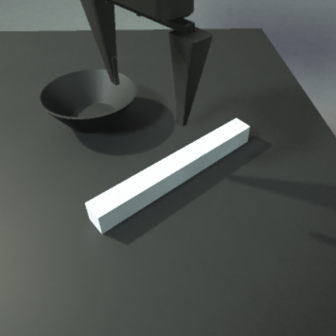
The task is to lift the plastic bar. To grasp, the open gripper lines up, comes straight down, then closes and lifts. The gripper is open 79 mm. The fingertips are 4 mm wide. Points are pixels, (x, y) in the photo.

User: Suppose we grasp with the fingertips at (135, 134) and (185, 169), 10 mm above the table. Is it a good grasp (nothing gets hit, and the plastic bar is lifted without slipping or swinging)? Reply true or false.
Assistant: false
